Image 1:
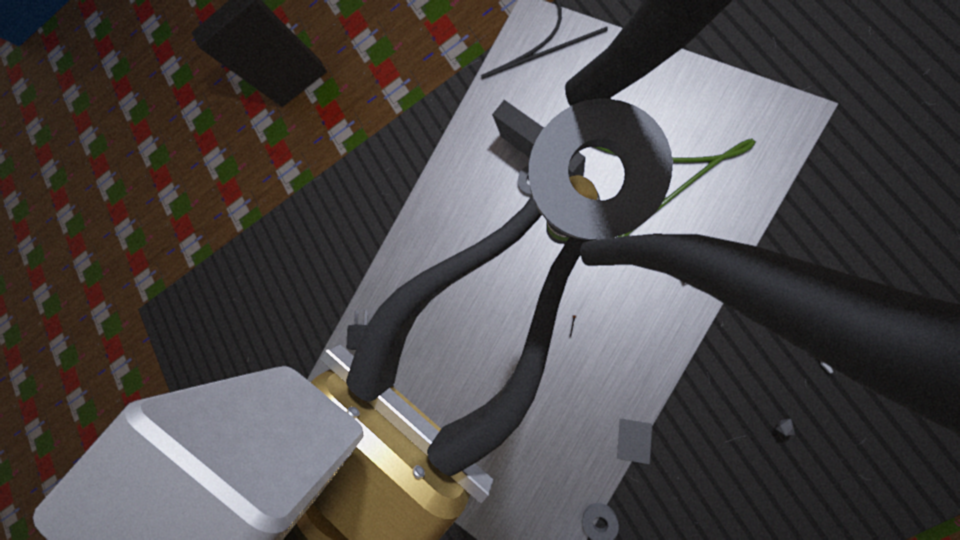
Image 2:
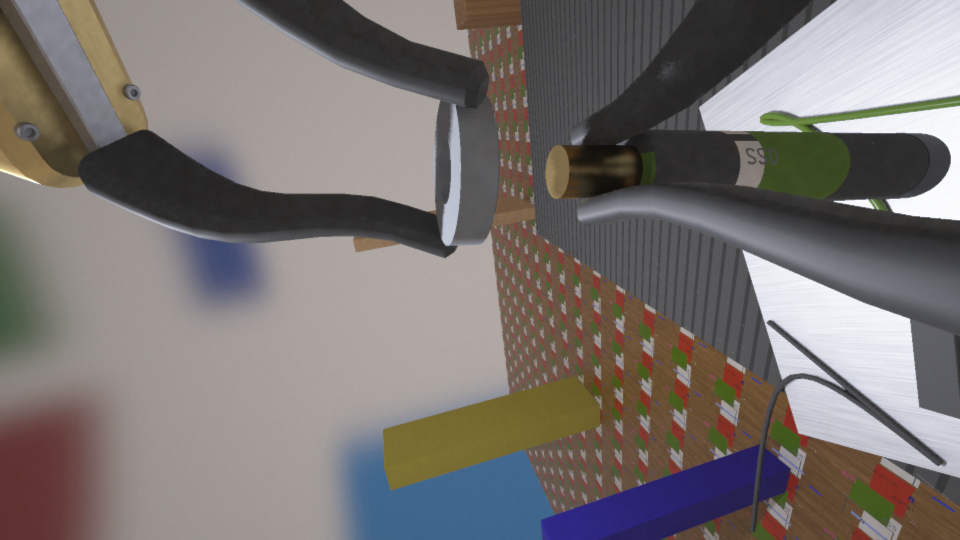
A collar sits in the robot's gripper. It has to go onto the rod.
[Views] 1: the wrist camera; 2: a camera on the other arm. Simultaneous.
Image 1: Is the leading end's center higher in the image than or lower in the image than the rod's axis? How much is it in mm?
2.2 mm higher
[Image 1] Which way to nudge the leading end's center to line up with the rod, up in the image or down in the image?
Down
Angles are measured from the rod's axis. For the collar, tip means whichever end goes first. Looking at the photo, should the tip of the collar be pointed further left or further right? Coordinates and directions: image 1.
It should be pointed further right.
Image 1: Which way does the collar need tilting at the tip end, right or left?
Right
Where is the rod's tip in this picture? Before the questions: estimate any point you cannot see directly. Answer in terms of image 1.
[576, 195]
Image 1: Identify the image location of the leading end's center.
[594, 175]
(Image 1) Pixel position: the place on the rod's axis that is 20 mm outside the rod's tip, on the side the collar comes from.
[582, 183]
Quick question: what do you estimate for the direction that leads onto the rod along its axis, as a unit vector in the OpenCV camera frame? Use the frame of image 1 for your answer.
[0.17, -0.02, 0.99]
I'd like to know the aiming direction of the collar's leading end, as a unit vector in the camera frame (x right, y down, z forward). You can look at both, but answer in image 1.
[0.14, -0.04, 0.99]
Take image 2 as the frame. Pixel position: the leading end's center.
[477, 171]
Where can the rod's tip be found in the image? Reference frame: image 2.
[556, 172]
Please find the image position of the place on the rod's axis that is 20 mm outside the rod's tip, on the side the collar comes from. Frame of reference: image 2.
[480, 173]
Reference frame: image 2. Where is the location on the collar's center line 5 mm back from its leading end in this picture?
[457, 171]
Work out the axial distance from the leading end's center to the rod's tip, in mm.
19.5
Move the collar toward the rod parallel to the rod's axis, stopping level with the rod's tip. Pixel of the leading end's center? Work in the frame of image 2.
[549, 170]
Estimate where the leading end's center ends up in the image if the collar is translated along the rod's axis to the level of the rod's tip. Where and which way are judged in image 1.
[587, 188]
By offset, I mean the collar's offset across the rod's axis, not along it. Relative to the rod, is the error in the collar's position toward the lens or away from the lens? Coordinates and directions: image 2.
Away from the lens
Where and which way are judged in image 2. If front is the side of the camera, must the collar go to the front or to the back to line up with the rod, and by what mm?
To the front, 4.0 mm.
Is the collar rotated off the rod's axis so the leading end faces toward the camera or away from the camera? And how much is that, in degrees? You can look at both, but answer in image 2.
0 degrees
